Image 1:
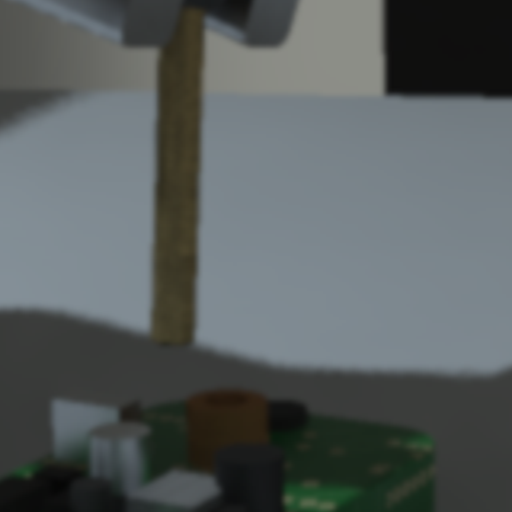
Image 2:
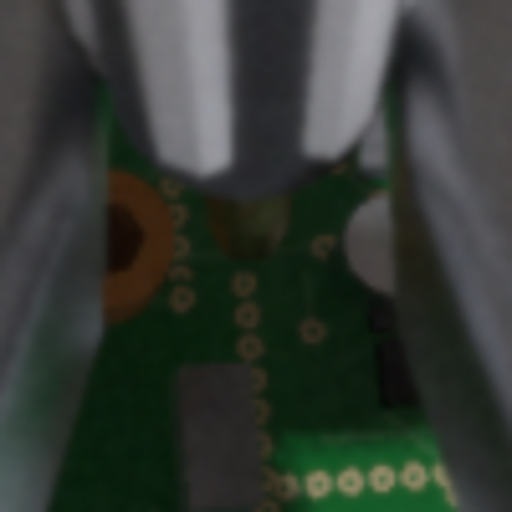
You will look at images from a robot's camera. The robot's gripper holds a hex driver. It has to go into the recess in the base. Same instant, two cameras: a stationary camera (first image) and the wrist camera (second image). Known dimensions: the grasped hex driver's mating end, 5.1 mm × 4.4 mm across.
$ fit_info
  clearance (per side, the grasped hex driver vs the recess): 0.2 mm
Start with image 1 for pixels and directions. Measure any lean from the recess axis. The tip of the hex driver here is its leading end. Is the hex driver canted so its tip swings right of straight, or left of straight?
Left
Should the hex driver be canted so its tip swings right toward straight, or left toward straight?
Right
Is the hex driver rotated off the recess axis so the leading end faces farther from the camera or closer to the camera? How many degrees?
6° closer
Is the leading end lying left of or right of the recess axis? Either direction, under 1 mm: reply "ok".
Left
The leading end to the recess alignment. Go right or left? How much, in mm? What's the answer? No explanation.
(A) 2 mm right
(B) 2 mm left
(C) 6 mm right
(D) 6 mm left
C
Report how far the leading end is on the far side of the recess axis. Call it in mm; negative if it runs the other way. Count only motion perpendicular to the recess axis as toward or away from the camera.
-6
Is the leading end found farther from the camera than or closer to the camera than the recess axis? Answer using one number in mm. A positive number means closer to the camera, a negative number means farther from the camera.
6
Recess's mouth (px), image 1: (226, 400)
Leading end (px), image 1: (172, 342)
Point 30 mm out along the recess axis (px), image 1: (219, 140)
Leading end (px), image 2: (248, 227)
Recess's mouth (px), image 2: (105, 237)
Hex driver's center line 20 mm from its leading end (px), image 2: (247, 156)
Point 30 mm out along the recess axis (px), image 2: (135, 125)
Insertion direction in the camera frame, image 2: [-0.10, 0.33, 0.94]
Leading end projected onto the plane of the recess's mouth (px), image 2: (233, 253)
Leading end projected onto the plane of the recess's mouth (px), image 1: (175, 417)
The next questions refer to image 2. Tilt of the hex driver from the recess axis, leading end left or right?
Right
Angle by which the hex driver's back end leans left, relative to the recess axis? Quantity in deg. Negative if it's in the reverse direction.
7
